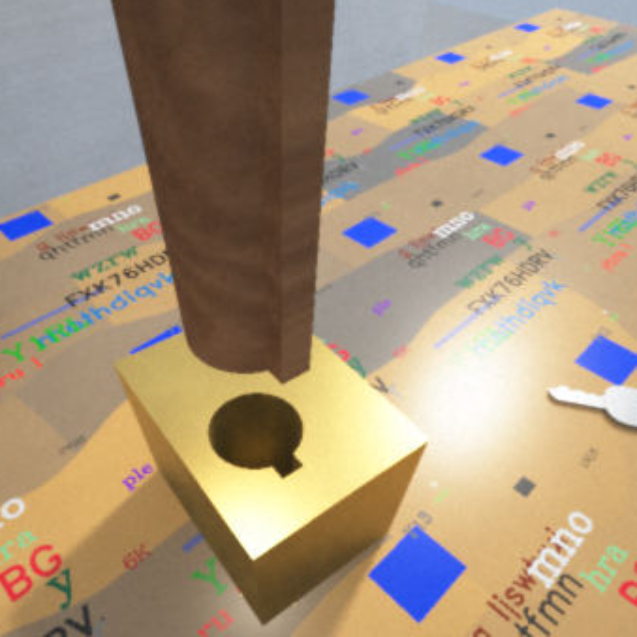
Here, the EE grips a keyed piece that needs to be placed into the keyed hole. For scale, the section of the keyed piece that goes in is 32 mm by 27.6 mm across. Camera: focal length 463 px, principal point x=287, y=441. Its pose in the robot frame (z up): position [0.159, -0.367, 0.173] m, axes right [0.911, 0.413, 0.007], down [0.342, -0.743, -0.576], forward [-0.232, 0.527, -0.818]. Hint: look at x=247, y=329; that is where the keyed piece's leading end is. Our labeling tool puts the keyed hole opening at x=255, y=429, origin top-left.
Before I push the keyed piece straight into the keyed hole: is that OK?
Yes. It's lined up and straight, so slide it straight in.
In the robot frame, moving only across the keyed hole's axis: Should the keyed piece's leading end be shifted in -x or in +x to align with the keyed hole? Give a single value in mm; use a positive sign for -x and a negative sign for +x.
0.0
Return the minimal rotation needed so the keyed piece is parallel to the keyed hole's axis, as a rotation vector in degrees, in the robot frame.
[0, 0, 0]
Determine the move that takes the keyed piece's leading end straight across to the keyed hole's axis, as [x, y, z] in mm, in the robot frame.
[0.0, 0.1, 0.0]
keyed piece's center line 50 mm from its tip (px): x=225, y=43
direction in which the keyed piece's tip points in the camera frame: [-0.01, 0.58, 0.81]
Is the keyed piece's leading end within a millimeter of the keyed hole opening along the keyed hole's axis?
no
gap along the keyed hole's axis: 37.6 mm
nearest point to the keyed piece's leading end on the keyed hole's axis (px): x=247, y=328
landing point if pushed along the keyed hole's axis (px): x=255, y=429
